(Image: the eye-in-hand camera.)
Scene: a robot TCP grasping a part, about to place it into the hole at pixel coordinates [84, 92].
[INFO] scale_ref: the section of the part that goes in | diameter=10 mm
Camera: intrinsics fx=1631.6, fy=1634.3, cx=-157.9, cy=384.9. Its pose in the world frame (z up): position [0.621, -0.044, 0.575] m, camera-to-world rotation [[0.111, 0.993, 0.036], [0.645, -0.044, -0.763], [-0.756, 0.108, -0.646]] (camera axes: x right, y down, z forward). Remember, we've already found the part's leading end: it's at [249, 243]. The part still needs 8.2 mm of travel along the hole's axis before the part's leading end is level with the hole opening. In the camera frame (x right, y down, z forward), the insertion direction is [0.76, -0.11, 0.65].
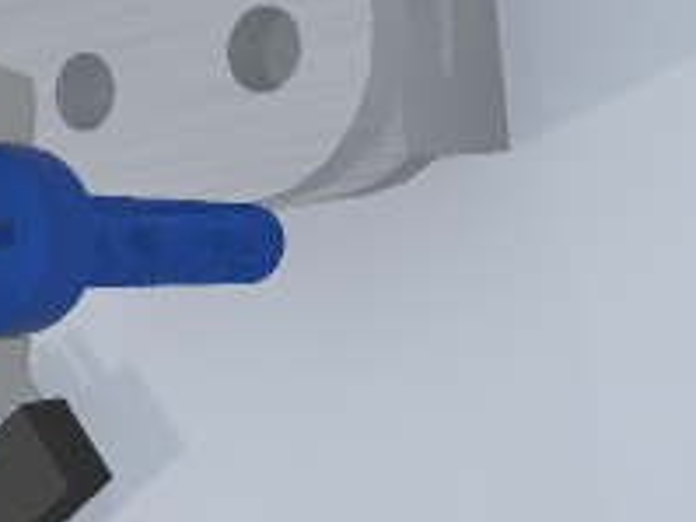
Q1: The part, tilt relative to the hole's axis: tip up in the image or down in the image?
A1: down

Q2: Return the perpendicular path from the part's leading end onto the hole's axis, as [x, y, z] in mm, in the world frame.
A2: [-24.1, -30.5, 0.0]

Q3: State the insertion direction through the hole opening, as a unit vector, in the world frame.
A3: [0.00, 0.00, -1.00]

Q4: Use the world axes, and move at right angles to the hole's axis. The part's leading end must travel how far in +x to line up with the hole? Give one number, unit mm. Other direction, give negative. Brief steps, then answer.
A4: Move down in the image ≈ -20.2 mm, along [0.99, -0.12, 0.00]
Move away from the camera ≈ 33.2 mm, along [-0.12, -0.99, 0.00]
x: -20.2 × 0.99 + 33.2 × -0.12 = -24.0 mm
So: -24.0

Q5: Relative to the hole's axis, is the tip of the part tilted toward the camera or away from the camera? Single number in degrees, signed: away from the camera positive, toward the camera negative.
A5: 7

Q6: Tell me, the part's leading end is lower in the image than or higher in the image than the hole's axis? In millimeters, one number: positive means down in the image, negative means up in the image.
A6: 20.2

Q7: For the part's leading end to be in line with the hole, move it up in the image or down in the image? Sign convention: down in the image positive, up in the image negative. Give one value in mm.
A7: -20.2

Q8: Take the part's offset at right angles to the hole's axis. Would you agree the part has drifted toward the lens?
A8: Yes

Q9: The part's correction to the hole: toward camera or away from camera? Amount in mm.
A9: Away from camera, 33.2 mm.

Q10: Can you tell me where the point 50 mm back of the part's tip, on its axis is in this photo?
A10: [7, 240]

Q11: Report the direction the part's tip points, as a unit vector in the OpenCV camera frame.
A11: [0.67, -0.06, 0.74]

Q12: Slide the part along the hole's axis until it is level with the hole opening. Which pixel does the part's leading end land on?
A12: [288, 240]
